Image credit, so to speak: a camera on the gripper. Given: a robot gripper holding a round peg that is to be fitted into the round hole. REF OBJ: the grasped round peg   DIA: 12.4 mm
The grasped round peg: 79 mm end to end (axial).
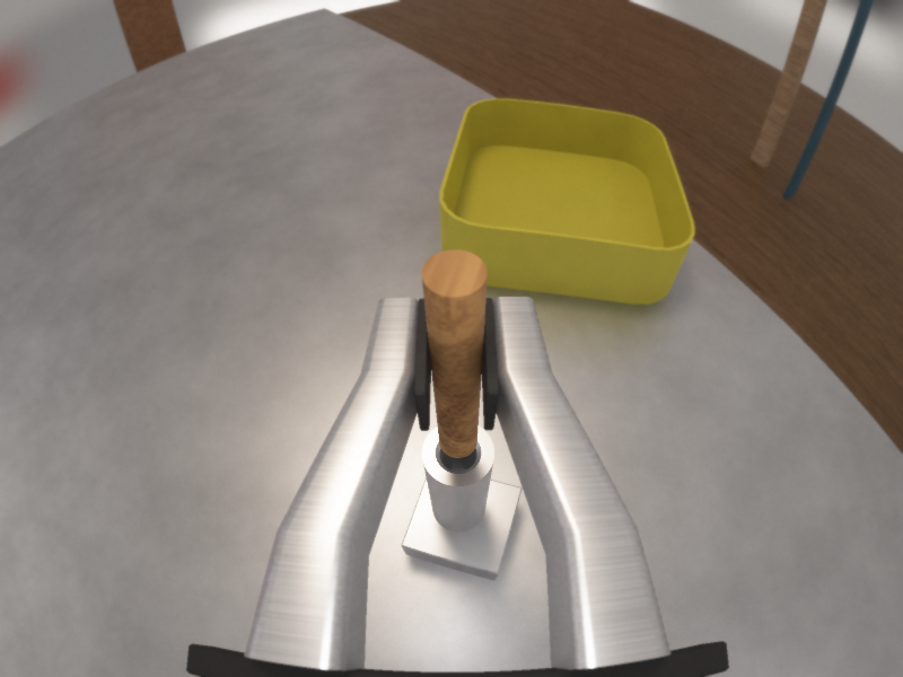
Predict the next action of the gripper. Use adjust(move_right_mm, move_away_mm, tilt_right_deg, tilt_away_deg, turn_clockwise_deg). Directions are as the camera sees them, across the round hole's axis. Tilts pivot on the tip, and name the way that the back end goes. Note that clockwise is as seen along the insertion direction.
adjust(0.0, 0.0, 0, 1, 0)
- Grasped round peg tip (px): (458, 440)
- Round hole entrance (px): (458, 452)
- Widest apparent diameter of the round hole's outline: 38 px
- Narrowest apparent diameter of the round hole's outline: 34 px
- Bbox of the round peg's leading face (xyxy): [439, 423, 477, 457]
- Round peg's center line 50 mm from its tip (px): (456, 355)
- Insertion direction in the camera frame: [0.02, 0.60, 0.80]
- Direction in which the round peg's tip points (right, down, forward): [0.02, 0.59, 0.81]
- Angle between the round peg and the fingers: 88°
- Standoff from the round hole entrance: 10.1 mm
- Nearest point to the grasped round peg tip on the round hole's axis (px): (458, 440)
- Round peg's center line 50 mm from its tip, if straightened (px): (457, 353)
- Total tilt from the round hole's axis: 1°
